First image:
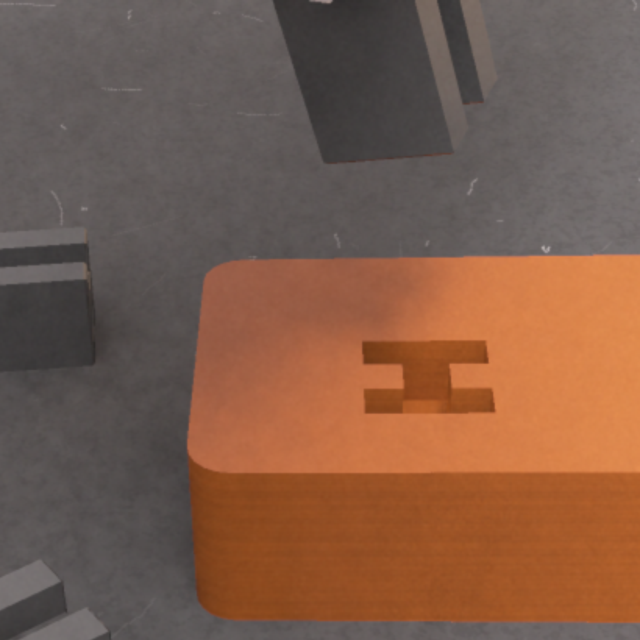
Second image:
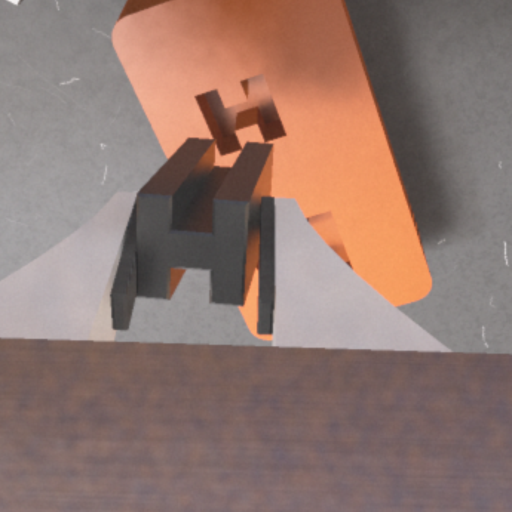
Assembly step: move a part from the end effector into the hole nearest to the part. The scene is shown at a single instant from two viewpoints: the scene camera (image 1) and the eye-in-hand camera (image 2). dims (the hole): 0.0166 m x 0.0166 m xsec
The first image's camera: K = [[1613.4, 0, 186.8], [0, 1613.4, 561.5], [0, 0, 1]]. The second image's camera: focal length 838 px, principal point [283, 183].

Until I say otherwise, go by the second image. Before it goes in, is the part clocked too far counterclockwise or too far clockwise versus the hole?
clockwise
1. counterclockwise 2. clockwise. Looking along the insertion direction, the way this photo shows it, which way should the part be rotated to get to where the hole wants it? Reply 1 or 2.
1
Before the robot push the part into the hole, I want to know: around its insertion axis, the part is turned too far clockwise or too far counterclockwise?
Too far clockwise
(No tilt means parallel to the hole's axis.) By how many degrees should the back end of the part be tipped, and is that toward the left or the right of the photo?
7°, toward the right.
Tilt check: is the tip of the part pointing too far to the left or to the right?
right
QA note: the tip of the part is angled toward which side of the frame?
Right
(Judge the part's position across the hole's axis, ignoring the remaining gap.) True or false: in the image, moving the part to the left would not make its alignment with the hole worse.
False
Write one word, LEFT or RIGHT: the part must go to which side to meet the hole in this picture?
RIGHT
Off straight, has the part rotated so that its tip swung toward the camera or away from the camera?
Away from the camera
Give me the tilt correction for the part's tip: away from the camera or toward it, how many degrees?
Toward the camera, 15°
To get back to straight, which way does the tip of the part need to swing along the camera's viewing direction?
Toward the camera
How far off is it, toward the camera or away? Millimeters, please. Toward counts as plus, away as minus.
+3 mm
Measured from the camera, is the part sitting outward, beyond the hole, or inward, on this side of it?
Inward
